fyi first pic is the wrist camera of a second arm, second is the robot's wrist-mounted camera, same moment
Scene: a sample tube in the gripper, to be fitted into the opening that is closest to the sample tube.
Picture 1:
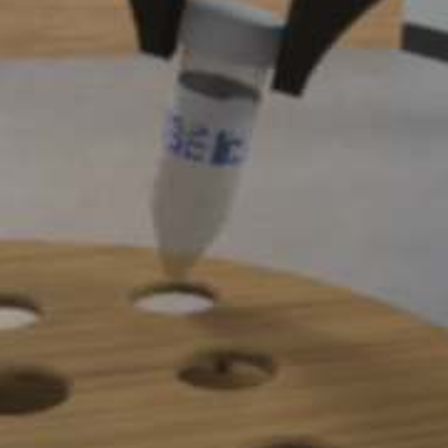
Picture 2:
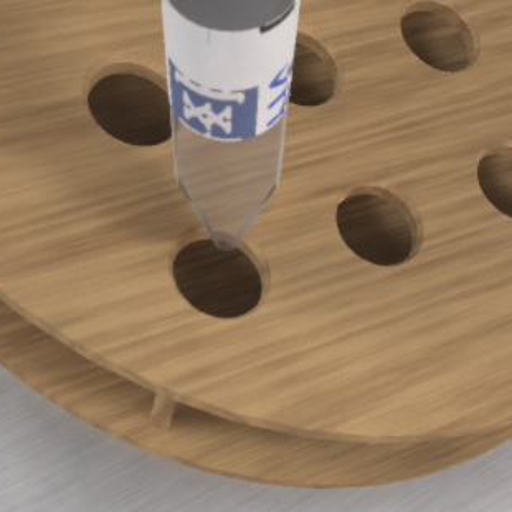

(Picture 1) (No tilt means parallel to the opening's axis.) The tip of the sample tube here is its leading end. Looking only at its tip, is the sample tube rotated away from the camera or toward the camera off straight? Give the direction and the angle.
Away from the camera, 4°

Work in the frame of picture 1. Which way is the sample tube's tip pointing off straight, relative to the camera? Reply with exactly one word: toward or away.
away

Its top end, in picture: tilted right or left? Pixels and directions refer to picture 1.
right

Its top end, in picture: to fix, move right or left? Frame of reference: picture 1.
left

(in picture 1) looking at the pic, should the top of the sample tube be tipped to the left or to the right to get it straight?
left

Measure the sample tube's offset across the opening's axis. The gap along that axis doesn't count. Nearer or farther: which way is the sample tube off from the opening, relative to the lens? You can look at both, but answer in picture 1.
Nearer

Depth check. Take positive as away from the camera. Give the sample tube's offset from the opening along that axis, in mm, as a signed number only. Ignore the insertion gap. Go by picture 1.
-2
